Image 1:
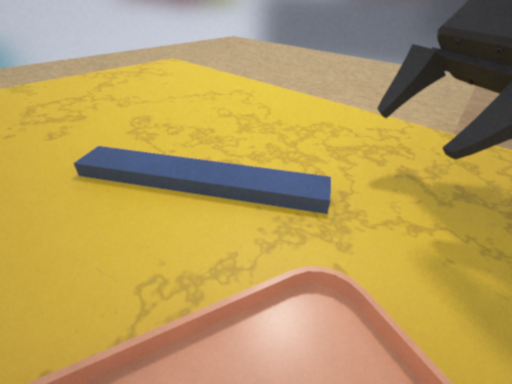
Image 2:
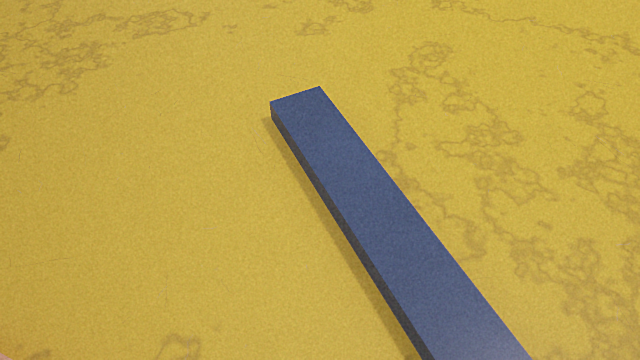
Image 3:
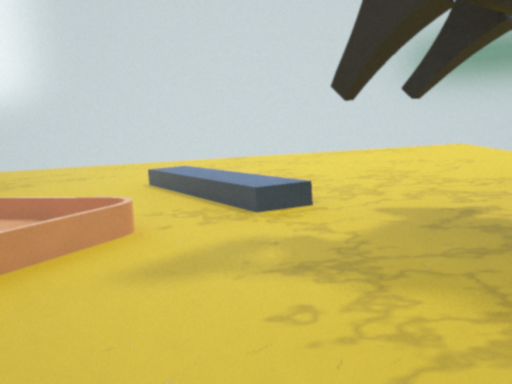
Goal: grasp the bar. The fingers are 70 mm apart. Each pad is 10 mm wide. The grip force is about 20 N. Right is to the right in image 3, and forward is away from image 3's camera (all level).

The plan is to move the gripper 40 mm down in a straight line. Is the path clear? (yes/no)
yes
